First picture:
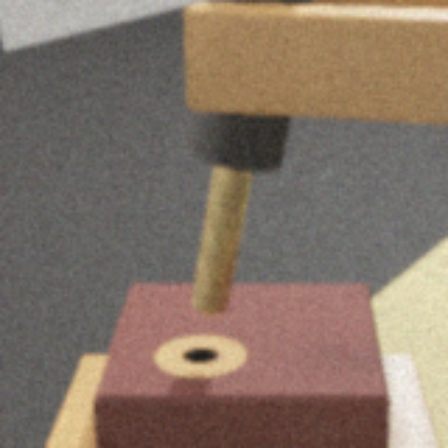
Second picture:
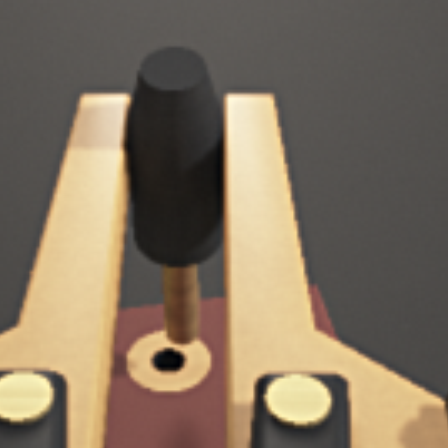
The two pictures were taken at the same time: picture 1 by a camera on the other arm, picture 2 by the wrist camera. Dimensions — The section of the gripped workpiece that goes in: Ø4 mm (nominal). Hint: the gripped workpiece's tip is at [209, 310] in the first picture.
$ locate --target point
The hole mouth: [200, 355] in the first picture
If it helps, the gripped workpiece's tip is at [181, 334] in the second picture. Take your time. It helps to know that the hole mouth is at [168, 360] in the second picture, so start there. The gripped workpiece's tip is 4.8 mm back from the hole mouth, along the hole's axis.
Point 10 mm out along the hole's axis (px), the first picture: [198, 271]
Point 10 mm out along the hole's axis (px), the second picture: [167, 296]
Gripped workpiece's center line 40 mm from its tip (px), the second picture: [173, 81]
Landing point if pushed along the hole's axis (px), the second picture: [182, 365]
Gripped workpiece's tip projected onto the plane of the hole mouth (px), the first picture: [210, 349]

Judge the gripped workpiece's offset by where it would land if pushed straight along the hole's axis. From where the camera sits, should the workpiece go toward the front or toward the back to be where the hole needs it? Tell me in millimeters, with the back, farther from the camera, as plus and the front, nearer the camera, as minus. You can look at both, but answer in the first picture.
-1.4 mm

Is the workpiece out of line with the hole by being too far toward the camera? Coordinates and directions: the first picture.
No

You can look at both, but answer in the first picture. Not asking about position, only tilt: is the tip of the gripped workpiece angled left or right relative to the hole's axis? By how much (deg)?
Left, 10.0°

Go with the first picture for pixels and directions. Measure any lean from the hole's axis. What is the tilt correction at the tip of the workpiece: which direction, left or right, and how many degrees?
Right, 10.0°

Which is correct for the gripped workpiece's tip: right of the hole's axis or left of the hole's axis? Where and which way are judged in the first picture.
Right

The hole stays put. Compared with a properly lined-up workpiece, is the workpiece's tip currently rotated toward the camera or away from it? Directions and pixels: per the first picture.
The tip is rotated 2.9° away from the camera.

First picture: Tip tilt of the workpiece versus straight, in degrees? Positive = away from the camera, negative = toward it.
+2.9°
